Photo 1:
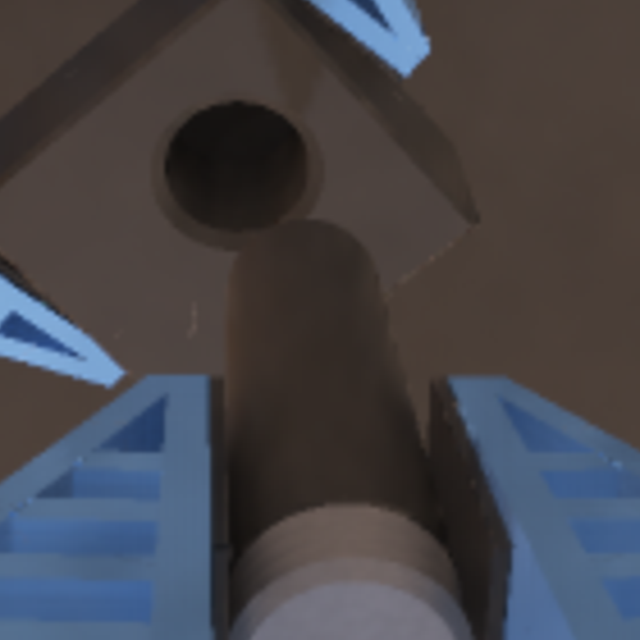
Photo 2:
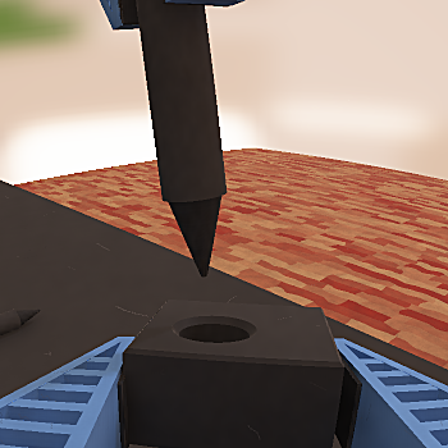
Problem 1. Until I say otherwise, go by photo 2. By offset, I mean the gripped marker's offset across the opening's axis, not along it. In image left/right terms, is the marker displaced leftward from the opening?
Yes
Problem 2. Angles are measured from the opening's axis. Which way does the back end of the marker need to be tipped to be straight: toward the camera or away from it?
The back end needs to be tipped away from the camera.
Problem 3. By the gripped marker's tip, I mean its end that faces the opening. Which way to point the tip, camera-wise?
Toward the camera.
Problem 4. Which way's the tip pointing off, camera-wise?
Away from the camera.
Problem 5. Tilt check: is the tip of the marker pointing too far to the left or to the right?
right
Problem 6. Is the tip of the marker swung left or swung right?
It's swung right.
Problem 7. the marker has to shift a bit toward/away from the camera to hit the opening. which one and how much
toward, 6 mm
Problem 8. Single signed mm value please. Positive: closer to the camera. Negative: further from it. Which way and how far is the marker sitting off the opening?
-6
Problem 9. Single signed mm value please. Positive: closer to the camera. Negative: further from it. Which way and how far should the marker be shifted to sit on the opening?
6
